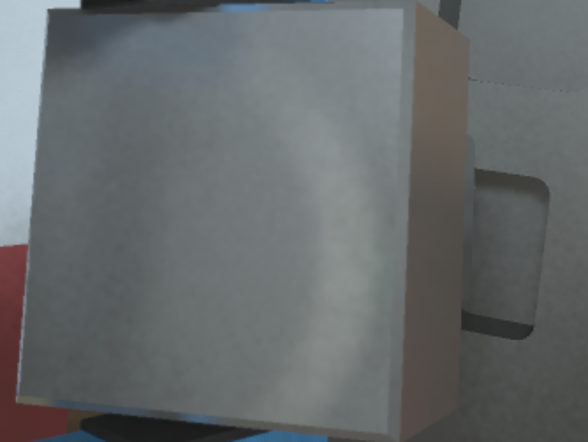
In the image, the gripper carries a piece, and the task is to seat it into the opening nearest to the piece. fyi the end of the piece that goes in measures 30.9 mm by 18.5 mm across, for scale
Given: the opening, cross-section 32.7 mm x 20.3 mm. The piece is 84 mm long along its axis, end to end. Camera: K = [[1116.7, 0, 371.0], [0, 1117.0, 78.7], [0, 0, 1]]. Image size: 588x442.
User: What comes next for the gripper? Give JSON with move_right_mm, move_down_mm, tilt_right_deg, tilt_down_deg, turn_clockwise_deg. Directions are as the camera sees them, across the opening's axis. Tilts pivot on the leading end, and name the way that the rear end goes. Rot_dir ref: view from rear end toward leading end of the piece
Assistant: {"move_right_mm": 4.9, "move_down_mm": 9.7, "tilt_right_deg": -1, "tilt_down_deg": 6, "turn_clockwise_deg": 7}
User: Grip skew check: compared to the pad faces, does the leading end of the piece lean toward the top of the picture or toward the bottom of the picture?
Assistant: Down
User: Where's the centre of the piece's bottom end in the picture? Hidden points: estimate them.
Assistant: (421, 218)
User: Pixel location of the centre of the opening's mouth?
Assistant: (492, 253)
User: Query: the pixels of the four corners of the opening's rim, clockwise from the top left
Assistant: (453, 165), (552, 179), (532, 343), (434, 324)
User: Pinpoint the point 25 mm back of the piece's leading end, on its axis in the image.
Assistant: (377, 216)
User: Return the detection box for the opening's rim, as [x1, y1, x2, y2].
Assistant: [434, 165, 552, 343]
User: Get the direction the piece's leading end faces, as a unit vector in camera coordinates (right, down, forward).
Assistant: [0.31, 0.13, 0.94]
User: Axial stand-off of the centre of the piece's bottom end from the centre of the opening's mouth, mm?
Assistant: Hard to tell when looking along the axis: about 14 to 38 mm. A look from the side would settle it.
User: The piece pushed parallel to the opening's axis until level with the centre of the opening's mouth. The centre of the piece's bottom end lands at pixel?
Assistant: (468, 203)
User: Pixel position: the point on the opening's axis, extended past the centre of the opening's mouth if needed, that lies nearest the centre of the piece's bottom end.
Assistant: (448, 276)
